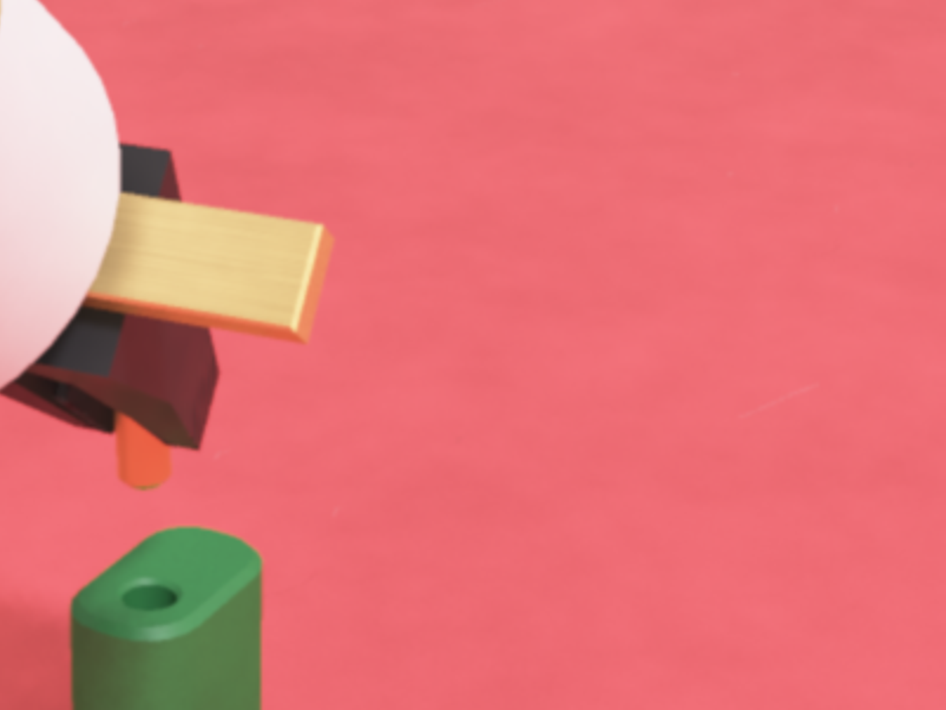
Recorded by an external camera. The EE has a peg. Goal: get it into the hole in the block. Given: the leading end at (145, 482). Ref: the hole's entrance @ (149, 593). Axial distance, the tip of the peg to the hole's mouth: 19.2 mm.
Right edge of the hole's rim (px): (177, 593)
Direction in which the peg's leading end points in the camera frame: [0.03, 0.94, 0.34]
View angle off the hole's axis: 60°
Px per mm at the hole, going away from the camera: 3.2
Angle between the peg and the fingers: 51°
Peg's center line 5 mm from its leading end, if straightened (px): (144, 452)
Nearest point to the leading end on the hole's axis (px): (148, 483)
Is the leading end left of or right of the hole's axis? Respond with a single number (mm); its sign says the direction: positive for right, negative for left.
-0.5
